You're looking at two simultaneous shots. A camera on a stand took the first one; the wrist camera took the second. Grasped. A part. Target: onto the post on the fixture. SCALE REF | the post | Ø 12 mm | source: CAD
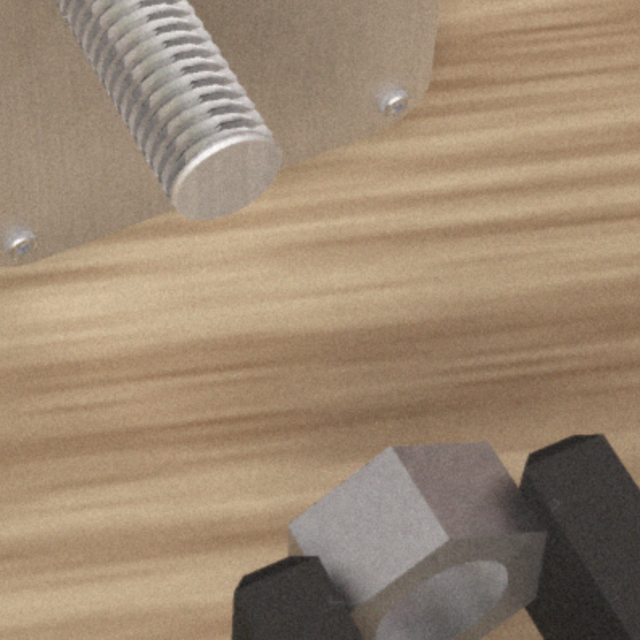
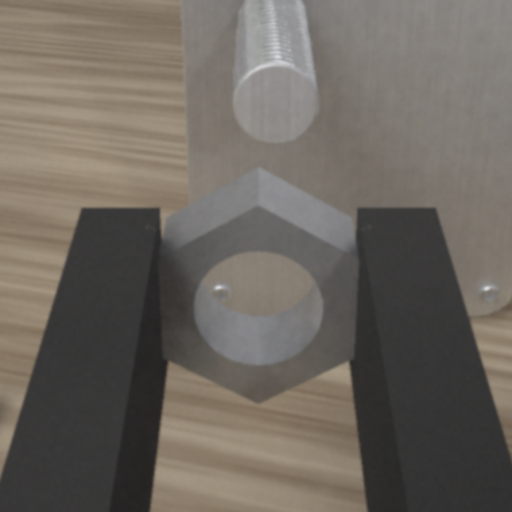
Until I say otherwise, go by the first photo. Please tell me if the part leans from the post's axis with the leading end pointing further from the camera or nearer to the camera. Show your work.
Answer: If it were straight, the part would be seen about 66° from end-on
It's seen about 63° from end-on
Its back end leans 66 - 63 = 3° nearer to the camera, so its leading end points further from the camera
=> Further
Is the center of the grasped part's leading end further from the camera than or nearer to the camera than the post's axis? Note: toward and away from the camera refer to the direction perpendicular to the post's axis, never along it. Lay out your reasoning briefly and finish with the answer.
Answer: The first photo: leading end at (385, 515), post at (229, 180)
The second photo: leading end at (259, 264), post at (275, 105)
Let g be the gap along the axis, d the offset away from the first photo's camera, and s the offset to the right in the first photo
s ≈ -3.4 mm
In the first photo it looks 31.9 mm out along the axis: 0.83 g + 0.55 d + 0.01 s = 31.9
In the second photo it looks 16.5 mm out along the axis: 0.35 g + 0.9 d - 0.25 s = 16.5
Solving: g = 36.3 mm, d = 3.3 mm
=> Further
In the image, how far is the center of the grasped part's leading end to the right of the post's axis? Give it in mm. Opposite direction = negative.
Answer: -3.4
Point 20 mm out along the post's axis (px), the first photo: (325, 339)
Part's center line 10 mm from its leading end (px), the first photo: (441, 606)
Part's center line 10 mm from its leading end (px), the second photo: (258, 309)
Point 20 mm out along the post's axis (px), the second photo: (277, 166)
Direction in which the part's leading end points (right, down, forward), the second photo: [0.01, -0.48, 0.88]
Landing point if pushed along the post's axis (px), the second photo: (259, 135)
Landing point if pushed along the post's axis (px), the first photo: (208, 215)
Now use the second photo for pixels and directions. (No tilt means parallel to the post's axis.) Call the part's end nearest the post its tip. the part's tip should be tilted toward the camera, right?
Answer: yes
